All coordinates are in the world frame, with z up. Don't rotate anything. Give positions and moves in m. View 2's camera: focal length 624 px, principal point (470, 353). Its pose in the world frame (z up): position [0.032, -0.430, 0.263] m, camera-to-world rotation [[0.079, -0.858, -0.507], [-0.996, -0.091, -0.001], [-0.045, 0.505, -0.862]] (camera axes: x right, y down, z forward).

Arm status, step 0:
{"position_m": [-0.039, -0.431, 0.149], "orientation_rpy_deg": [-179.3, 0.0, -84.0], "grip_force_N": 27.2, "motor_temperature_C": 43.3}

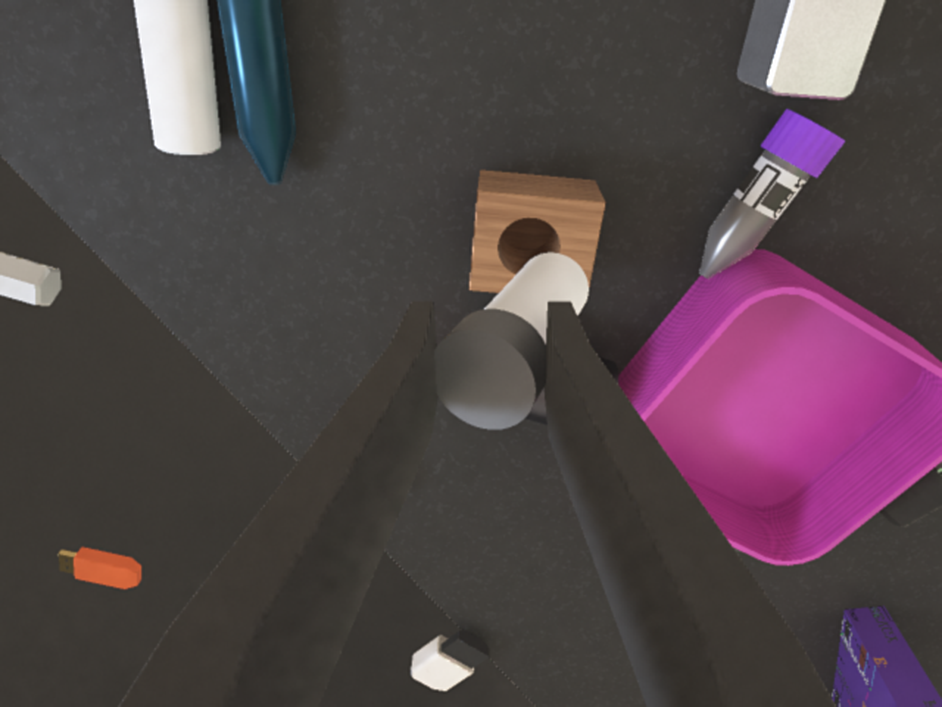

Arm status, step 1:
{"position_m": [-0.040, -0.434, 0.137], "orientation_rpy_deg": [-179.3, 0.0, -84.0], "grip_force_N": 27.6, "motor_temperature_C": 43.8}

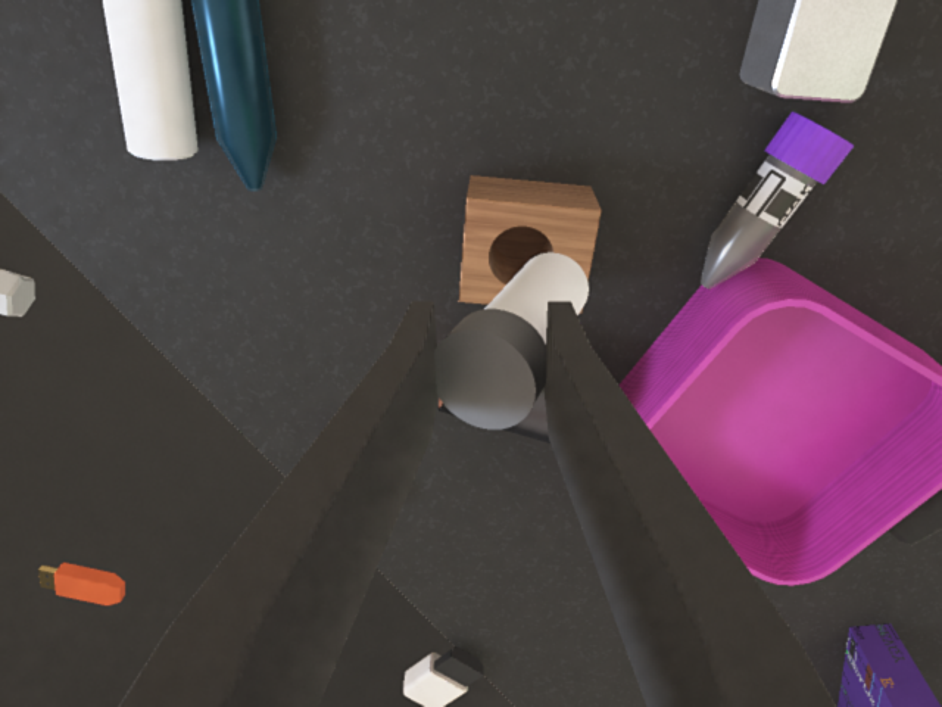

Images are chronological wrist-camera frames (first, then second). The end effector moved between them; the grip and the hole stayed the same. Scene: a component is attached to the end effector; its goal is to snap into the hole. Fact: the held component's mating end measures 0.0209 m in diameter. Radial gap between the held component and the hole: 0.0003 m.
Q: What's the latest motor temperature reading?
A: 43.8 C

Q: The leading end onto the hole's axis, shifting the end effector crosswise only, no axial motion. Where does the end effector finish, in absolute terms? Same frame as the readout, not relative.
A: [-0.040, -0.425, 0.137]

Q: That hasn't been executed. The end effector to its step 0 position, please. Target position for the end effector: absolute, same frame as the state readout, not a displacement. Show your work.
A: Now at [-0.040, -0.434, 0.137]
Move by [0.001, 0.003, 0.012]
x: -0.040 + 0.001 = -0.039
y: -0.434 + 0.003 = -0.431
z: 0.137 + 0.012 = 0.149
Answer: [-0.039, -0.431, 0.149]

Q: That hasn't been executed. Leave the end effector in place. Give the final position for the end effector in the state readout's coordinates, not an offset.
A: [-0.040, -0.434, 0.137]
